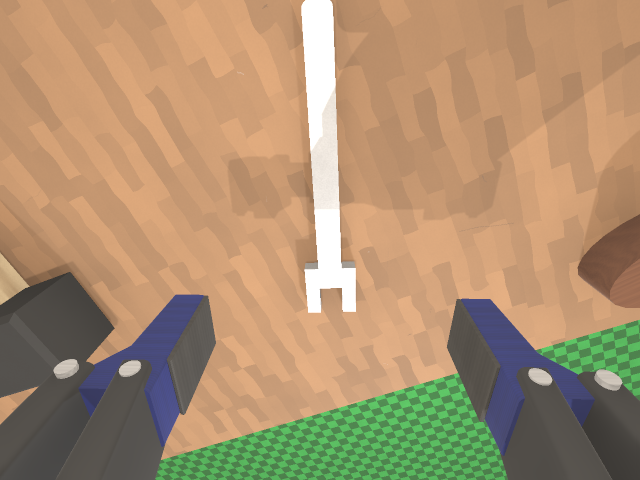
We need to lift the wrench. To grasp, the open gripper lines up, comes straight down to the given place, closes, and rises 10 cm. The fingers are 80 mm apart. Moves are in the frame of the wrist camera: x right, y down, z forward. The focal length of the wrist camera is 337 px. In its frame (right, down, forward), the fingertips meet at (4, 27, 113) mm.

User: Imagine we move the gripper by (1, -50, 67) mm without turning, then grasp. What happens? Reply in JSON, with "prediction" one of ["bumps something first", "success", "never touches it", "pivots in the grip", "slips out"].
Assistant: {"prediction": "success"}

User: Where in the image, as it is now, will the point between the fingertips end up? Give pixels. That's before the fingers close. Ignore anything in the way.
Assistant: (328, 197)
